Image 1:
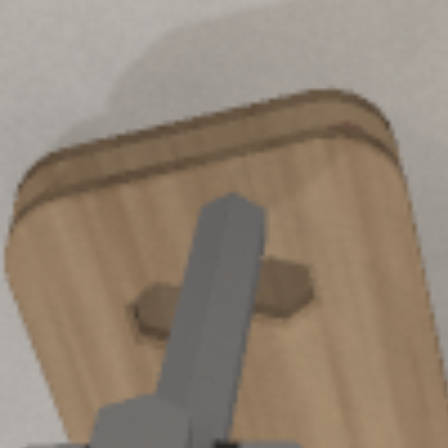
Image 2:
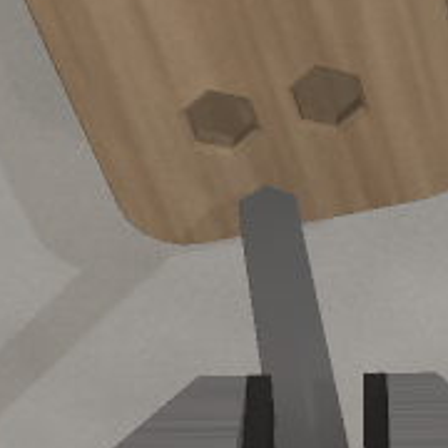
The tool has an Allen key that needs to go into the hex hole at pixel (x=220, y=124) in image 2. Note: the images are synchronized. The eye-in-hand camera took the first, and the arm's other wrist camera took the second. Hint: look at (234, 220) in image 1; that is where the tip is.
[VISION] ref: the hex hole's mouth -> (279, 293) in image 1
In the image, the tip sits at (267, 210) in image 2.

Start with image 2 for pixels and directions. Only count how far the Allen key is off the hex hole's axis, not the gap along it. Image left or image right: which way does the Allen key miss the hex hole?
Image right

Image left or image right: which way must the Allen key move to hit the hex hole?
Image left

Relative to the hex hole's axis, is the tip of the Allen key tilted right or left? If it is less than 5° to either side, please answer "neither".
left

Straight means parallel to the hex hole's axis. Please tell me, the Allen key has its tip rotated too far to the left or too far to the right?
Too far to the left.

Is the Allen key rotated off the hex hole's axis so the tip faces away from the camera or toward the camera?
away

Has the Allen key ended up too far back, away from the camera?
Yes

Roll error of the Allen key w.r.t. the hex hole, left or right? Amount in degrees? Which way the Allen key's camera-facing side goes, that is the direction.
right, 13°
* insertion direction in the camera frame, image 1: [-0.02, -0.56, 0.83]
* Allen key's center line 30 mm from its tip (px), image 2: (297, 377)
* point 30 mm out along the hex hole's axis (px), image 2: (197, 308)
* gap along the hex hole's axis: 2.6 mm
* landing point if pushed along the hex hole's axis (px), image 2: (268, 196)
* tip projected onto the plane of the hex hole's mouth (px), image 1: (233, 208)
